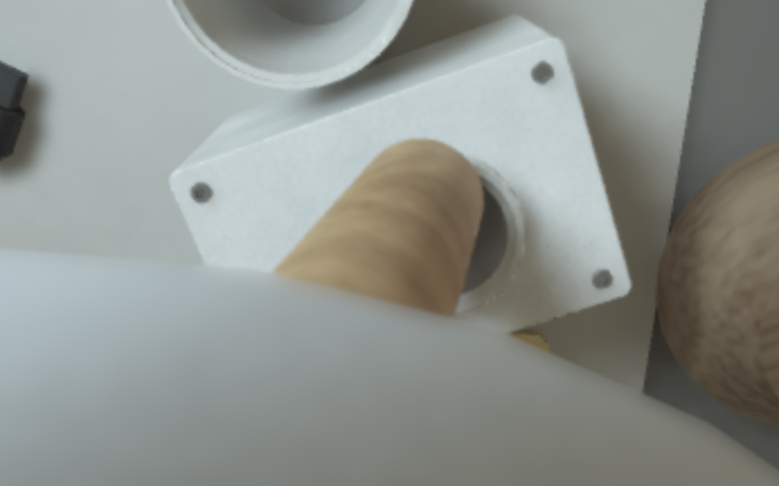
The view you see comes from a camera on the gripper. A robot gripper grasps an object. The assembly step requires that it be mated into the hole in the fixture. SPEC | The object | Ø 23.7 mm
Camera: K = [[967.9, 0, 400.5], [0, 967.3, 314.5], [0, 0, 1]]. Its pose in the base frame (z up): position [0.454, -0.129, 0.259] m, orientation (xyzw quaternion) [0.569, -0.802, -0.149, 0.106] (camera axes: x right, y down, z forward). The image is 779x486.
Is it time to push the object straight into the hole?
Not yet. Tilt the object's back end 8° right, pivoting on its leading end. Move the object 3 mm right and 9 mm away from the camera. Then guide it straight in.
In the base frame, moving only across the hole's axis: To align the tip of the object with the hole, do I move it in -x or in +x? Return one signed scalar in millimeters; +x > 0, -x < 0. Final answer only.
-10
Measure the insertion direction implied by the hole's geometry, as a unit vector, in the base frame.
[0.00, 0.00, -1.00]
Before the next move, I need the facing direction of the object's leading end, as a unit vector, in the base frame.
[-0.06, -0.13, -0.99]
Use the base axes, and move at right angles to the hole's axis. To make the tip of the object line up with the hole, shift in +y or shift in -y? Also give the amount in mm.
1 mm -y
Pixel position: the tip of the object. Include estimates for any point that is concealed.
(422, 198)
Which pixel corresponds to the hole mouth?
(444, 239)
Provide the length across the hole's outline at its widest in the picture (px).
129
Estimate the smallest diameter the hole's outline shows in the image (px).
123
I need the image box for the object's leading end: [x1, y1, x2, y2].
[371, 147, 473, 247]
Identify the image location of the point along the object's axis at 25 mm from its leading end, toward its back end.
(403, 232)
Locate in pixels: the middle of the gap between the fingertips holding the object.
(301, 407)
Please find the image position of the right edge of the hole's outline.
(508, 231)
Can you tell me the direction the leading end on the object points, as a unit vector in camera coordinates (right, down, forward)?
[0.14, -0.34, 0.93]
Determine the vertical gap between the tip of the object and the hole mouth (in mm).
2
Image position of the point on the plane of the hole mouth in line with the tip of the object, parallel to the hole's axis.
(421, 196)
